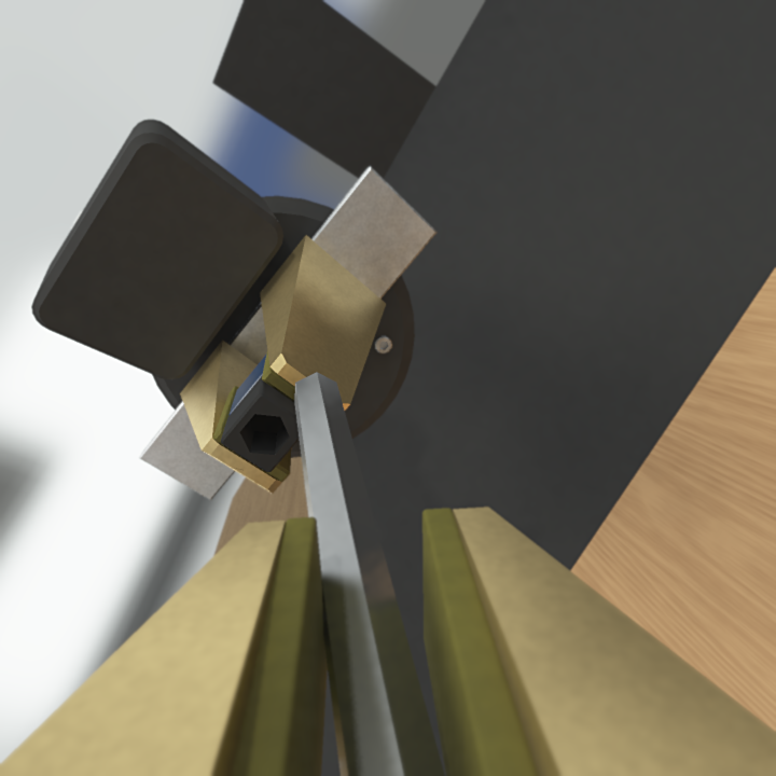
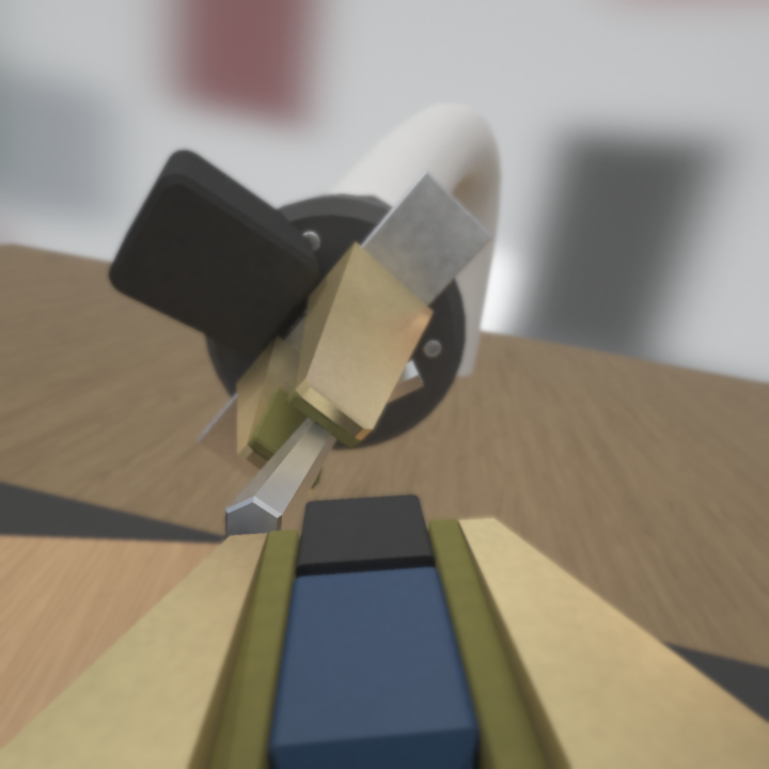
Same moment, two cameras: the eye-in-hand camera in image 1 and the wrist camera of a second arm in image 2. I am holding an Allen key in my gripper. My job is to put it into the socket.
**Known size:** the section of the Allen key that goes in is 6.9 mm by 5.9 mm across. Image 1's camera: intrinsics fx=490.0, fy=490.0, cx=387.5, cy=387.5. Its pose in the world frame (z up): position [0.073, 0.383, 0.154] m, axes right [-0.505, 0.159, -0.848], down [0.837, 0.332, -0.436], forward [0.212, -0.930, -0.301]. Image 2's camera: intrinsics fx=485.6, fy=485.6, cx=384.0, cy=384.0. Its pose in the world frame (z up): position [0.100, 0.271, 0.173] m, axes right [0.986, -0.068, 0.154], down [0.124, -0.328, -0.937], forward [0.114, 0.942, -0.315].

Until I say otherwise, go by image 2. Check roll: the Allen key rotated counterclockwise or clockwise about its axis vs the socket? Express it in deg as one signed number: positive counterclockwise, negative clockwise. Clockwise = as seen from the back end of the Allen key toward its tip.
-24
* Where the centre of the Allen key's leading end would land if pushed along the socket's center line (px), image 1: [314, 382]
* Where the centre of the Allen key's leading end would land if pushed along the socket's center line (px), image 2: [244, 552]
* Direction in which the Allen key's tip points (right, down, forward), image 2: [-0.04, 0.15, -0.99]
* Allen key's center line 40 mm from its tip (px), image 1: [366, 650]
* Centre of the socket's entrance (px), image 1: [265, 434]
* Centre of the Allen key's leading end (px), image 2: [251, 529]
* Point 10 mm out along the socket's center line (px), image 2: [361, 485]
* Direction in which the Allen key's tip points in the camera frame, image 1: [-0.22, -0.51, 0.83]
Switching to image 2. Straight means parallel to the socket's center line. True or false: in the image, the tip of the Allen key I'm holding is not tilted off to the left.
False
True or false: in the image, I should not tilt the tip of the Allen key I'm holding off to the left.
True
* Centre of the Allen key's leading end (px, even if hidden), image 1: [315, 391]
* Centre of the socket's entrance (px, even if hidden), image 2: [364, 538]
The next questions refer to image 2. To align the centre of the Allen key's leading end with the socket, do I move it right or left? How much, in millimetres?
Right, 11.2 mm
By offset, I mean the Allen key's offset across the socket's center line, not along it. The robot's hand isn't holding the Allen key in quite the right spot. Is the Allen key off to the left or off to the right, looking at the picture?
It's off to the left.
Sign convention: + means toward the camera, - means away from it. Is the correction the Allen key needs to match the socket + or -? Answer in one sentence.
The correction is +.
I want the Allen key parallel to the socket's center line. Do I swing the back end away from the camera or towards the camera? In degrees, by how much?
Towards, 8°
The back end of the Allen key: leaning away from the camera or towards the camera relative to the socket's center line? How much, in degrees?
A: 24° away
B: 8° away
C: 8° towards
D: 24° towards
B
